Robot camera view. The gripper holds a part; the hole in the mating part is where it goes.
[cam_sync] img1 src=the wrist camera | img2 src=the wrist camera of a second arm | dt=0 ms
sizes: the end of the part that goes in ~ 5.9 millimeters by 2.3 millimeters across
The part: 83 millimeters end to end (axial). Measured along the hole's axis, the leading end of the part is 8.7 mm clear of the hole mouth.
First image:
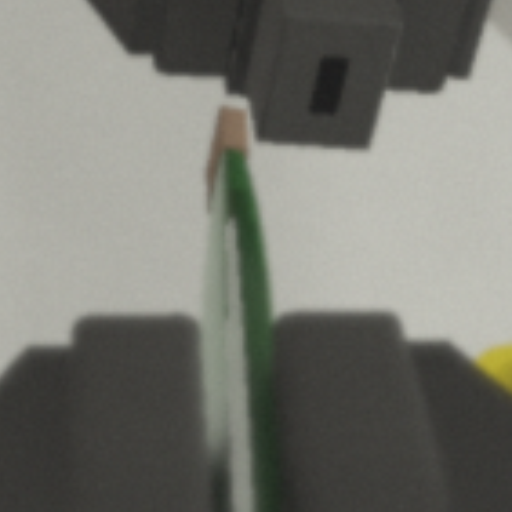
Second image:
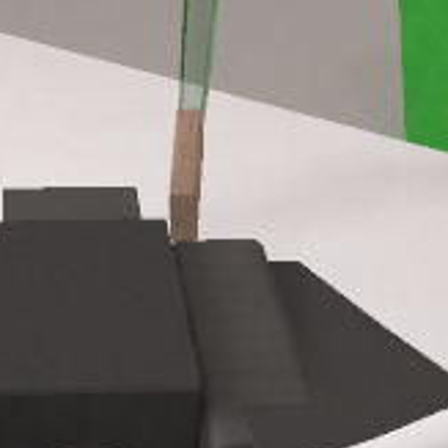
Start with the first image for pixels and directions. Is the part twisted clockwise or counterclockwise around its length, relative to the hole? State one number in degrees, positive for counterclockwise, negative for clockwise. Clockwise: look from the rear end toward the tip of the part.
-3

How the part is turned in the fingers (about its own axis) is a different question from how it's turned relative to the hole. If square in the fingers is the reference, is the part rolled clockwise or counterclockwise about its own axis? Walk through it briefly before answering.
Across its tip, its midline runs from (212, 137) to (239, 142)
Square in the fingers, that would run from (212, 139) to (240, 139)
So it's rolled about 12° clockwise
Final answer: clockwise

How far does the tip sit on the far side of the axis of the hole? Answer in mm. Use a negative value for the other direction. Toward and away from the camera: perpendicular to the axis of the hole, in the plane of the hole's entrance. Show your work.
The first image: tip at (226, 139), hole at (329, 86)
The second image: tip at (183, 219), hole at (69, 264)
Let g be the gap along the axis, d the offset away from the first image's camera, and s the offset to the right in the first image
s ≈ -9.5 mm
In the first image it looks 2.3 mm out along the axis: 0.59 g + 0.8 d + 0.04 s = 2.3
In the second image it looks 3.2 mm out along the axis: 0.46 g - 0.82 d + 0.36 s = 3.2
Solving: g = 8.8 mm, d = -3.1 mm
Final answer: -3.1

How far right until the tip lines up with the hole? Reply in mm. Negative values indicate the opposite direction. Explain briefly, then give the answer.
Tip at (226, 139), hole at (329, 86)
Gap along the axis ≈ 8.7 mm
Pushed straight in, it lands at (215, 79)
Its miss has a component of 109.6 px left
Scale that way ≈ 11.57 px/mm
Offset = 109.6 / 11.57 = 9.5 mm
Final answer: 9.5

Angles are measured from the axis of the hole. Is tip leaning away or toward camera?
away

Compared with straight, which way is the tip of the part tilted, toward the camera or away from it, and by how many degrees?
Away from the camera, 20°

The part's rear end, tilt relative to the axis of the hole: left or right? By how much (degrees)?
left, 1°
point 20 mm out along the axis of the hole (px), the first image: (365, 231)
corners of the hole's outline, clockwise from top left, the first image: (321, 55), (351, 57), (336, 115), (307, 113)
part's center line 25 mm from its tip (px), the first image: (230, 242)
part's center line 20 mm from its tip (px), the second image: (194, 73)
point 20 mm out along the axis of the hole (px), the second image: (62, 165)
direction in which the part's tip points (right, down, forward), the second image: [-0.14, 0.68, -0.72]
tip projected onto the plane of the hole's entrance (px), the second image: (193, 265)

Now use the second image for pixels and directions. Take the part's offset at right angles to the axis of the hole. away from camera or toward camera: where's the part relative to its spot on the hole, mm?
away from camera, 1.7 mm
